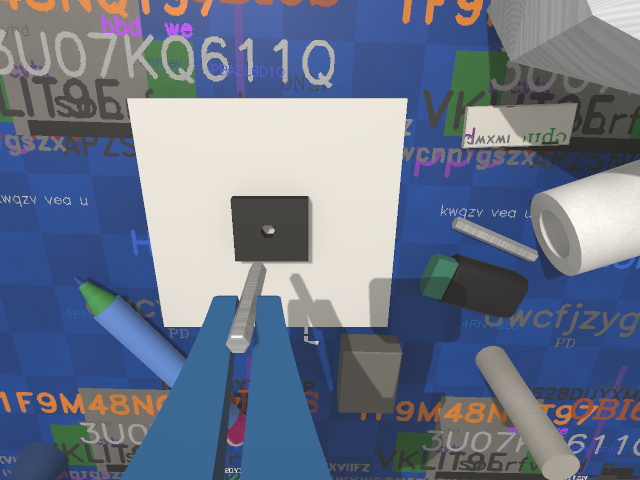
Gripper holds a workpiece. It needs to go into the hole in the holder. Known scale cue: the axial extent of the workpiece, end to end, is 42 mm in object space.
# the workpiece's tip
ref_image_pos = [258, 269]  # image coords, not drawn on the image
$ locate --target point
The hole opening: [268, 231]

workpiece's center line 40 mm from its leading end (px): [239, 339]
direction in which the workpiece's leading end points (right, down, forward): [0.00, -0.38, 0.93]
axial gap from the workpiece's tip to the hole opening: 36.2 mm
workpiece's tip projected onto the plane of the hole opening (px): [268, 231]
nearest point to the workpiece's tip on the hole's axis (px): [258, 269]
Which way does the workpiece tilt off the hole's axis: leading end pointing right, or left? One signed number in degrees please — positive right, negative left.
0
